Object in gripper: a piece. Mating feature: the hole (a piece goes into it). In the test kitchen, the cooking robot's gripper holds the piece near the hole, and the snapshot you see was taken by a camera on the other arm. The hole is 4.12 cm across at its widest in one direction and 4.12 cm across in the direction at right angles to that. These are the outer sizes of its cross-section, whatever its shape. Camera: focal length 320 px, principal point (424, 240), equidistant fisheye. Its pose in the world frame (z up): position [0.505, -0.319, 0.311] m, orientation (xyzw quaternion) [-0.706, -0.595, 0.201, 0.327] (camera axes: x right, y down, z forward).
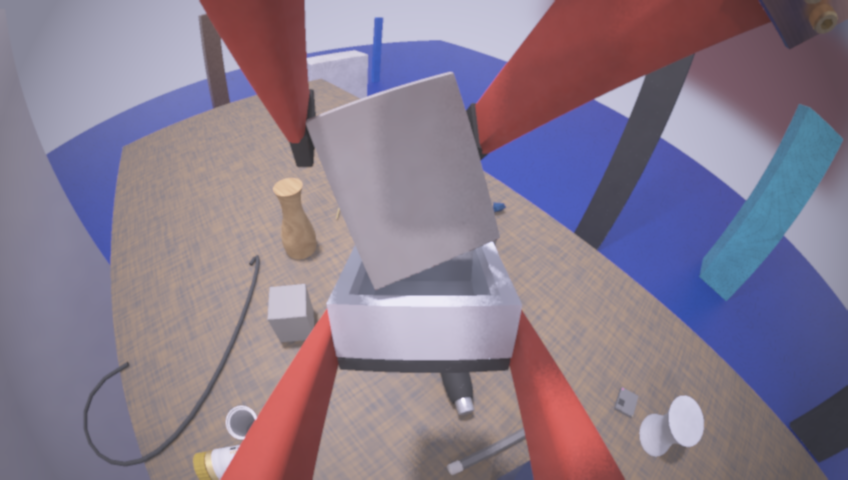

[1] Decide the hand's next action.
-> Swing the piece's back end 18° to the right, pivoting on its leading end. Twist it 14° clockwise, as seen from its back end. Shift the piece 2.3 mm away from the viewer. Then push it straight in.
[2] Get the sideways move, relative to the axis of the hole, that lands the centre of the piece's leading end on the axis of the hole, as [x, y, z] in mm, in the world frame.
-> [-2.0, 0.9, -0.9]
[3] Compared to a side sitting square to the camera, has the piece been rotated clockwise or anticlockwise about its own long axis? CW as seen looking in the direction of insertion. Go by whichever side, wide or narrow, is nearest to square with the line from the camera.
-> Anticlockwise
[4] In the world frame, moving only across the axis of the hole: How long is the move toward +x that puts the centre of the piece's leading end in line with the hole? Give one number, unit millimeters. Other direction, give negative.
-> -2.0
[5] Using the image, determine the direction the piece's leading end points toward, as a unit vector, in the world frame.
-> [0.43, 0.31, -0.85]
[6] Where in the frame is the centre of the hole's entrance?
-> (424, 261)
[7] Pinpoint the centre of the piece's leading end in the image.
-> (423, 242)
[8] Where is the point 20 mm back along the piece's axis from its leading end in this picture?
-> (404, 187)
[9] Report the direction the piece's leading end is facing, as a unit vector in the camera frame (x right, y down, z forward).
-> [0.31, 0.87, 0.38]
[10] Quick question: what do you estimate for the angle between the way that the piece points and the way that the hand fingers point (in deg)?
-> 66
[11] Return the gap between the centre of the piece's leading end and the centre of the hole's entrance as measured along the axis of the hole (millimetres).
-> 8.3
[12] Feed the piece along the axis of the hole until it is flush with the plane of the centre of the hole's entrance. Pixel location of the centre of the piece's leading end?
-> (423, 264)
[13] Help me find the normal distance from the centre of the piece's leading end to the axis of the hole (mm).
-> 2.4
